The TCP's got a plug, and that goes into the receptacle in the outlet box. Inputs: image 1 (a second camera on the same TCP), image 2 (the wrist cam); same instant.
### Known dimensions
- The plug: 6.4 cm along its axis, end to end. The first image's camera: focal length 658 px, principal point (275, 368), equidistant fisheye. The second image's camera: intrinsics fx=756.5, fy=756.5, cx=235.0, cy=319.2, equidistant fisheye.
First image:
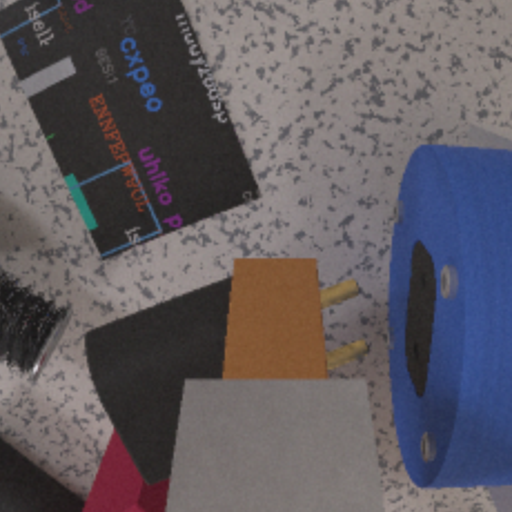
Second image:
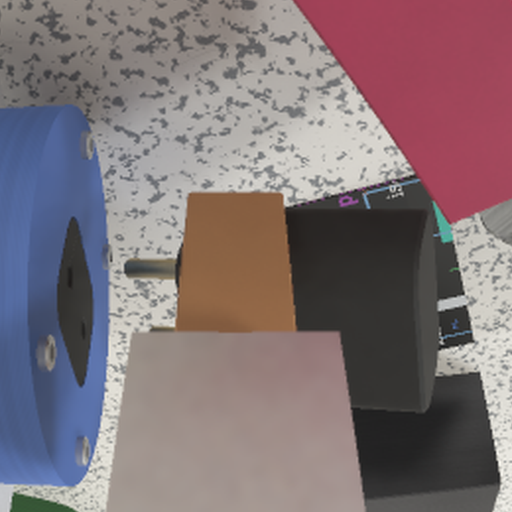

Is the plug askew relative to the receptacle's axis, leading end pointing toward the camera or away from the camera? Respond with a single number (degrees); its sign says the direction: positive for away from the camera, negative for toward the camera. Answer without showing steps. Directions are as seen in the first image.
8
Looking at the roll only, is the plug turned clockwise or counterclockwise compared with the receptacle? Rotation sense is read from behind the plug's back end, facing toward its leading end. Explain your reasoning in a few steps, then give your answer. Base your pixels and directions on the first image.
Across its leading end, its midline runs from (355, 279) to (367, 352)
Matched to the receptacle, that would run from (351, 275) to (371, 357)
So it's rolled about 13° clockwise
=> clockwise
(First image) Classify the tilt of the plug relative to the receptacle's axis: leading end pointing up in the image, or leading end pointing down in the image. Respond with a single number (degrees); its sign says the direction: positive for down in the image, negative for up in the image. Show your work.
Leading end at (362, 317)
50 mm back along its center line: (170, 391)
If it were straight, that would be at (159, 317)
The difference has a component of 71.9 px down in the image
At about 4.12 px/mm, that's 71.9 / 4.12 = 17.5 mm
Its back end leans asin(17.5 / 50) = 20° that way, so its leading end points up in the image
=> -20
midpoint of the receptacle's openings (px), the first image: (418, 317)
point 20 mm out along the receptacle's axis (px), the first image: (338, 317)
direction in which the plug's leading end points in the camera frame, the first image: [0.93, -0.36, 0.10]
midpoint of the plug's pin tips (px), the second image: (139, 302)
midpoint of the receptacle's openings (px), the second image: (77, 303)
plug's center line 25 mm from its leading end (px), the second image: (244, 306)
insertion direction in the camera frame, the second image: [-1.00, 0.00, 0.00]
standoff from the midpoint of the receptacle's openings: 14.2 mm
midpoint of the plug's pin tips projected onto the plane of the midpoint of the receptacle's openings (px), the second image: (77, 302)
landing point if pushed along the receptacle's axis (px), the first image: (418, 318)
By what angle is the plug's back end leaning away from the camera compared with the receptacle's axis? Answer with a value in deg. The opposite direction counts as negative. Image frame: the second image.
-22
